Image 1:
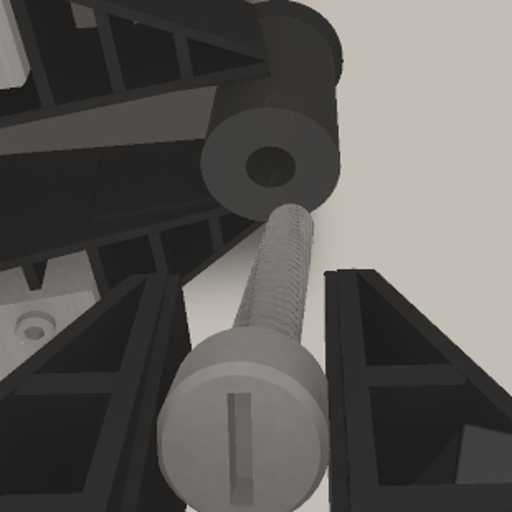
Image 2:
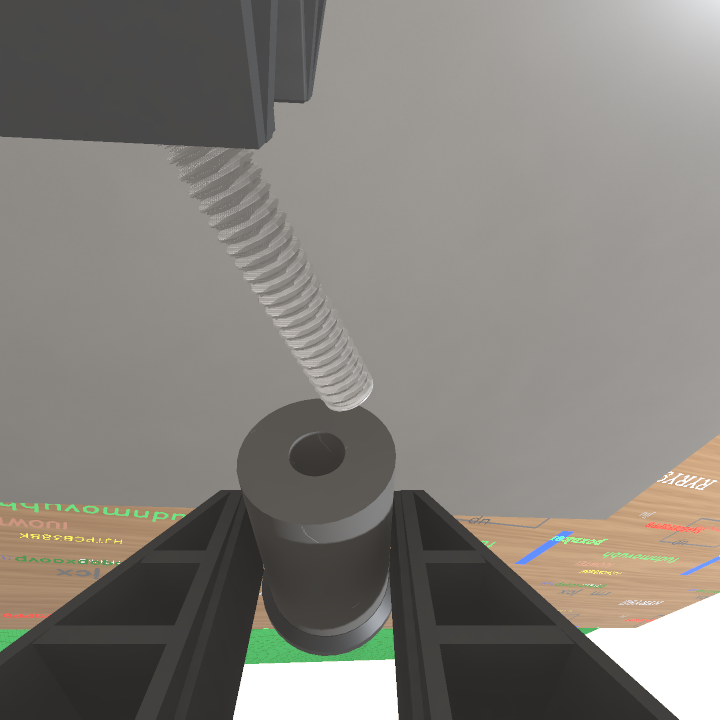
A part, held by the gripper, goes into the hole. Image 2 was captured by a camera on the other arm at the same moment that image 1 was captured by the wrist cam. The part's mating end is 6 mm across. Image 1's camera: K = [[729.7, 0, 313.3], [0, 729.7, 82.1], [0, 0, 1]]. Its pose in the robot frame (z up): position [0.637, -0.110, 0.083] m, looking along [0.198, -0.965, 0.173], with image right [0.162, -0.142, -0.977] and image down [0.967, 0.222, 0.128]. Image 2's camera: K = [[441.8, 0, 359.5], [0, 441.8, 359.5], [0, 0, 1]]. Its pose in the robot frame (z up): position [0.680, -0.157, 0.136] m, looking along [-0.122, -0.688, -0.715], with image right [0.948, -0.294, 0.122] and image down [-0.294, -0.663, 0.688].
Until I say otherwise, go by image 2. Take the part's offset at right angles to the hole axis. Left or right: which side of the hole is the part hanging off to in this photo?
right
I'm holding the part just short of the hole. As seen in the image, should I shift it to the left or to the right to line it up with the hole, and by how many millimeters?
To the left, 4.1 mm
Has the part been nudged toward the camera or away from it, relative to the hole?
Away from it
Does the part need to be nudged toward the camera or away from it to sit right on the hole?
Toward it
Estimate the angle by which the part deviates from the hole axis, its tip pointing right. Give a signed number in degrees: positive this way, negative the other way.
22
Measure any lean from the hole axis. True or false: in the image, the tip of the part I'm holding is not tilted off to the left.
True
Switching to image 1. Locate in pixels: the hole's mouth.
(270, 167)
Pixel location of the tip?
(290, 225)
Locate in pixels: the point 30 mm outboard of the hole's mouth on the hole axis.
(255, 355)
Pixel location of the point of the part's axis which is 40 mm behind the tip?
(248, 413)
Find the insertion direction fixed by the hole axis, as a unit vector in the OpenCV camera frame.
[0.00, -0.49, 0.87]
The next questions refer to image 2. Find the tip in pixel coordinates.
(349, 392)
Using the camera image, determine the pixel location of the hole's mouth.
(317, 452)
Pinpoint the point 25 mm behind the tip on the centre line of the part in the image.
(219, 171)
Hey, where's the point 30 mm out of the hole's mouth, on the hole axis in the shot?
(288, 184)
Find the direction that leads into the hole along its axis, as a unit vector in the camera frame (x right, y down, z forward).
[0.01, 0.78, 0.62]
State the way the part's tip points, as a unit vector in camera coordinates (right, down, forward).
[0.38, 0.71, 0.59]
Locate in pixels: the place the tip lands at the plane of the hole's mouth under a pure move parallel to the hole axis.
(350, 436)
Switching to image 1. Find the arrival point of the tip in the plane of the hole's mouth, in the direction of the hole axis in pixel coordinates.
(292, 190)
